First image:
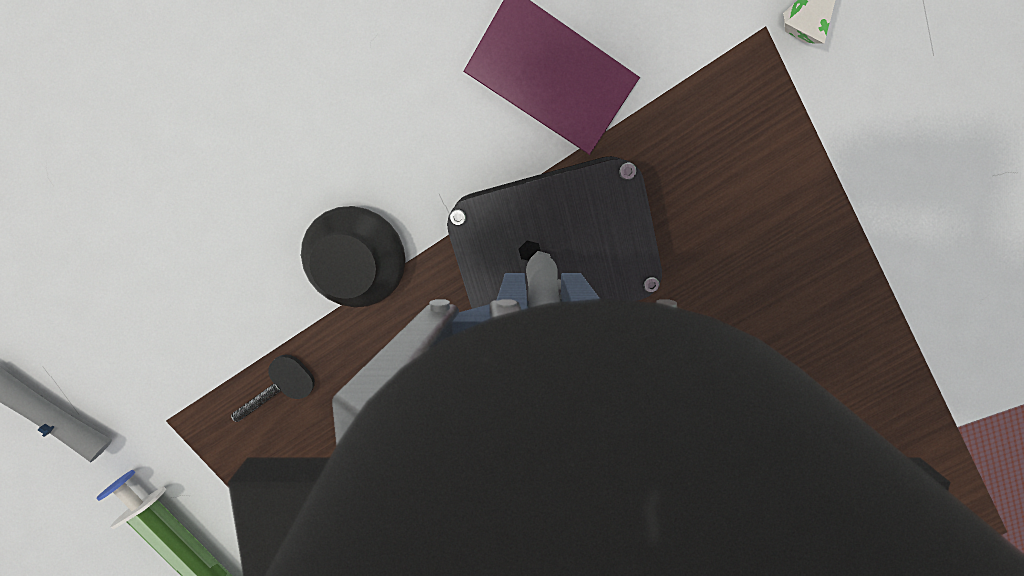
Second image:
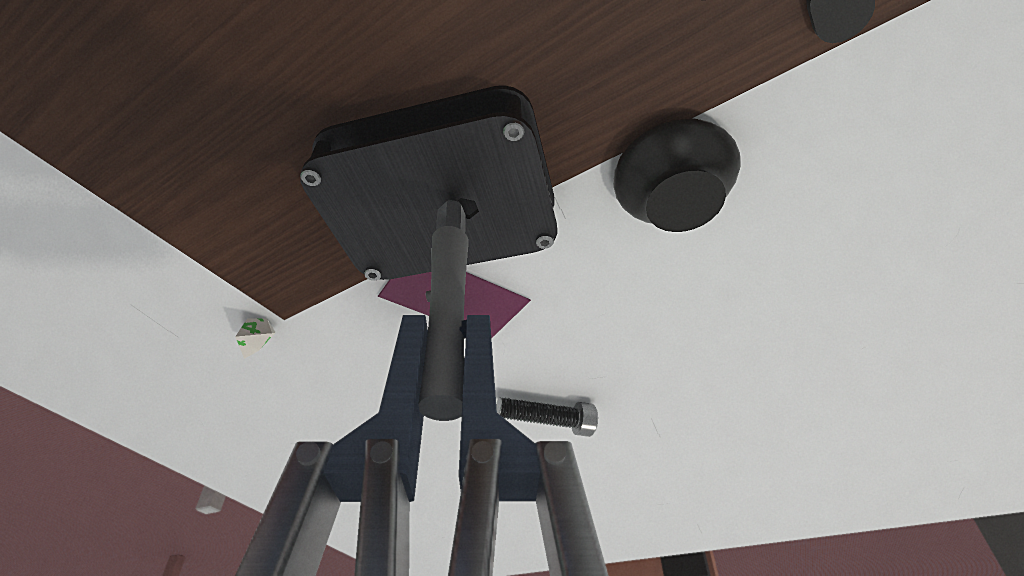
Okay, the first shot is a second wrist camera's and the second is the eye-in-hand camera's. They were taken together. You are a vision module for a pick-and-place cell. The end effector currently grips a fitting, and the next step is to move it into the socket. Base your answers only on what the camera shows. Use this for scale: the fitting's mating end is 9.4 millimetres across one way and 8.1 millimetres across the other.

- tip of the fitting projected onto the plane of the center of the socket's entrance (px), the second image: (452, 201)

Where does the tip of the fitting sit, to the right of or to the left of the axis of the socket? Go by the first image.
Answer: right

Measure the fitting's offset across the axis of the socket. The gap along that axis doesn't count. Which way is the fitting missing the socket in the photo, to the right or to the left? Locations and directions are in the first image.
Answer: It's missing it to the right.
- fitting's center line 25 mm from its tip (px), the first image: (542, 277)
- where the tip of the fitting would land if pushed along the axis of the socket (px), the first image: (540, 259)

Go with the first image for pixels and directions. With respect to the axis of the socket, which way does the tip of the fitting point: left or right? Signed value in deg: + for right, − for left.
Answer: 2

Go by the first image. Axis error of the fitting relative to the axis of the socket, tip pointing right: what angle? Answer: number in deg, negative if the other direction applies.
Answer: 2
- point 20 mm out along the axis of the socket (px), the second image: (462, 249)
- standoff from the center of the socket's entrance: 2.8 mm
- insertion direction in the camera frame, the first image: [0.00, -0.28, 0.96]
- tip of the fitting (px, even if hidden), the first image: (540, 260)
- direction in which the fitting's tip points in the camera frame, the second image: [-0.04, -0.74, 0.67]
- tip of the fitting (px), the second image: (451, 207)

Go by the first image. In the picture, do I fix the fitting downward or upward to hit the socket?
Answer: Fix it upward in the picture.
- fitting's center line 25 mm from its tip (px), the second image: (449, 260)
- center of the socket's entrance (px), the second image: (465, 208)
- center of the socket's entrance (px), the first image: (530, 251)
